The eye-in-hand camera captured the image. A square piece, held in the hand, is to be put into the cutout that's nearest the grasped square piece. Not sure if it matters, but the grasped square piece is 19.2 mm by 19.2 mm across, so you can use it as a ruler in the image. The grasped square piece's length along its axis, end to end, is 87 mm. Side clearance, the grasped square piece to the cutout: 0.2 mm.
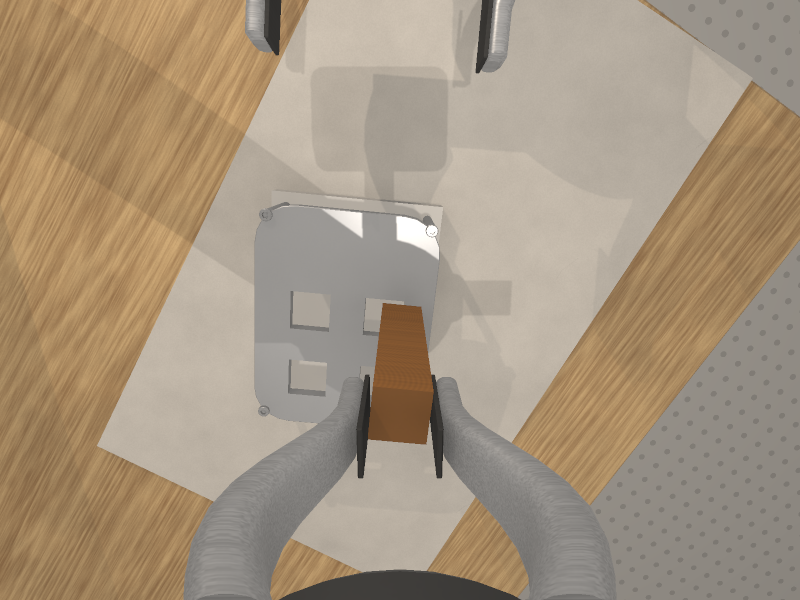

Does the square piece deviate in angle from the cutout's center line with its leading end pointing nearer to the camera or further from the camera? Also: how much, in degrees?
0°

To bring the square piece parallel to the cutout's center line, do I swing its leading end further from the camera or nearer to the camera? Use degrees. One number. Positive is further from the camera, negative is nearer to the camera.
0

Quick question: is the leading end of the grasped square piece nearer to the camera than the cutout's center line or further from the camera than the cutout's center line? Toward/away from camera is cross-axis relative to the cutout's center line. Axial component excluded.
Further

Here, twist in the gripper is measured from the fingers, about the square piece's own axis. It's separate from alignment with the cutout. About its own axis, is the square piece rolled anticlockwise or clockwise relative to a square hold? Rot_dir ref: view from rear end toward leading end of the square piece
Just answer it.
Clockwise

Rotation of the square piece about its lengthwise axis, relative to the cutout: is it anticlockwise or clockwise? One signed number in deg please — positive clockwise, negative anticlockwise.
0

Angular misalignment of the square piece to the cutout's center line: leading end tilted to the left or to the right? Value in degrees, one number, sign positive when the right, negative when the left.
0
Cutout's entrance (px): [383, 318]
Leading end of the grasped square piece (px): [400, 322]
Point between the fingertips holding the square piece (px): [400, 395]
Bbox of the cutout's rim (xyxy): [362, 297, 405, 338]
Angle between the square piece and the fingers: 0°
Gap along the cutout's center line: 0 mm
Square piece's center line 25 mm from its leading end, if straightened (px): [400, 342]
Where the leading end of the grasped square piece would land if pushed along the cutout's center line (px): [400, 322]
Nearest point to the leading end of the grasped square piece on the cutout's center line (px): [383, 318]
